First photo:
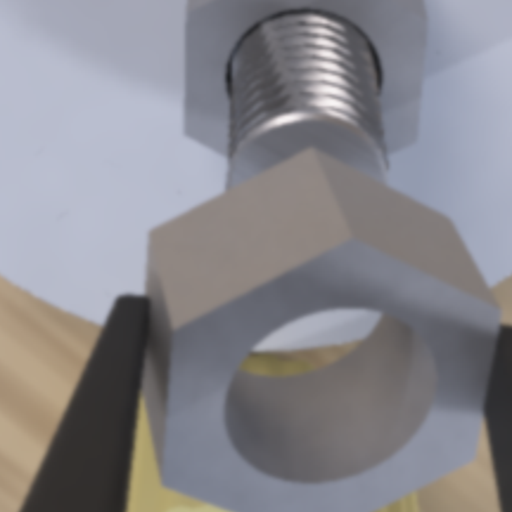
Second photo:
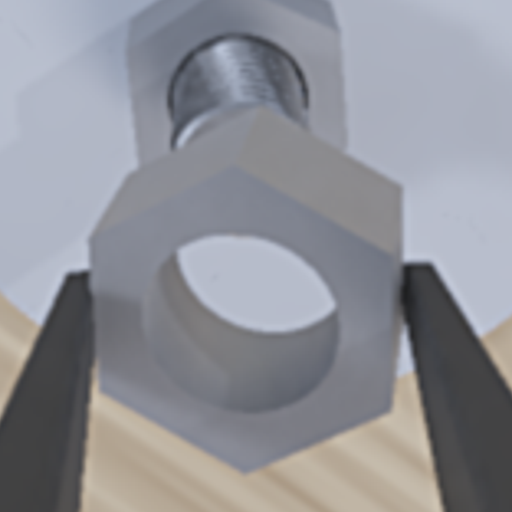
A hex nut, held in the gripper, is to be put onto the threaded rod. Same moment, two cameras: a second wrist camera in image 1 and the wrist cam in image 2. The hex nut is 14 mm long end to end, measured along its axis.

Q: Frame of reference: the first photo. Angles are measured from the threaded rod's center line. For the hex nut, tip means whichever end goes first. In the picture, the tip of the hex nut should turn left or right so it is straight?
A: right

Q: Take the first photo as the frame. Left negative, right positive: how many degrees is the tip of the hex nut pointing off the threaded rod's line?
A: -12°

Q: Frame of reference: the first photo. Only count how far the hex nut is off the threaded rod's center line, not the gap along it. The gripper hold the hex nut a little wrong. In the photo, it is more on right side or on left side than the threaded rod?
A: Left side

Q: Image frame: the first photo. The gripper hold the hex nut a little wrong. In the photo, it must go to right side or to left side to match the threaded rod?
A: Right side

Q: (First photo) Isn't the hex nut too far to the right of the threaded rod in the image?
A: No
